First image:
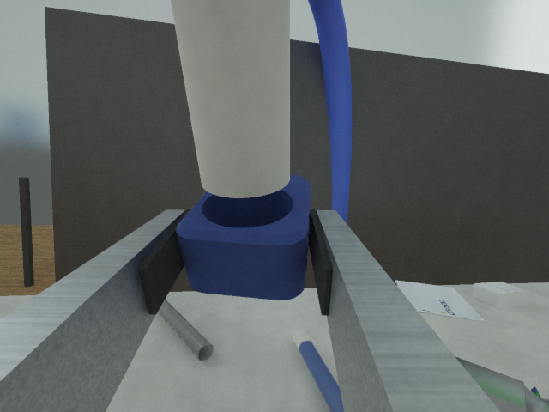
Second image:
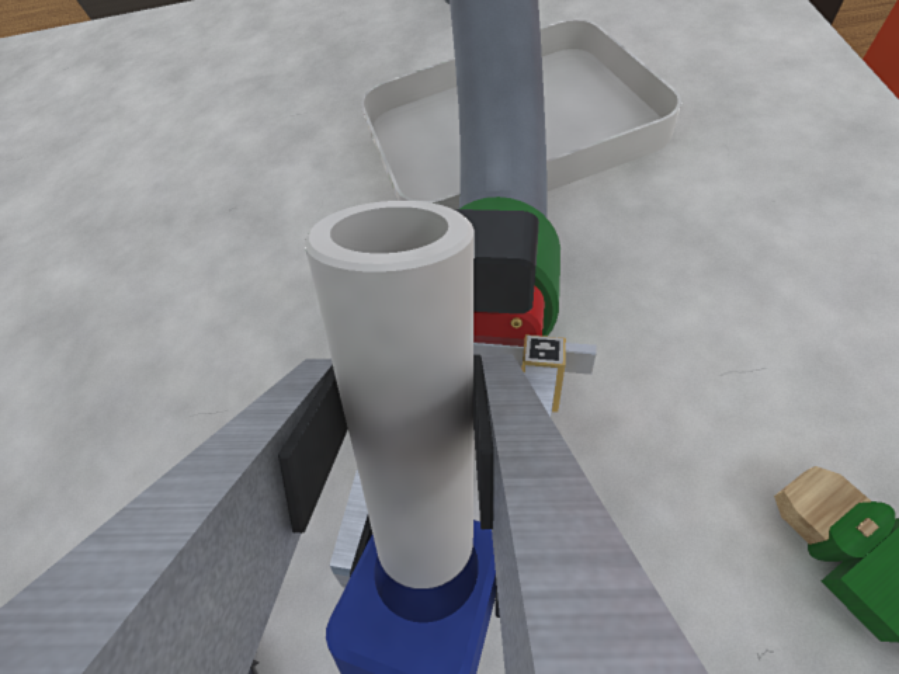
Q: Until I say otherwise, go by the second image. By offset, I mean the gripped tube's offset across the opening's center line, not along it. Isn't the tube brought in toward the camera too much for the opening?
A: No

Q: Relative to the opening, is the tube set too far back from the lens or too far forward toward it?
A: Too far back from the lens, 2.4 mm.

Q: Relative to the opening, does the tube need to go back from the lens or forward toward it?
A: Forward toward the lens, 2.4 mm.
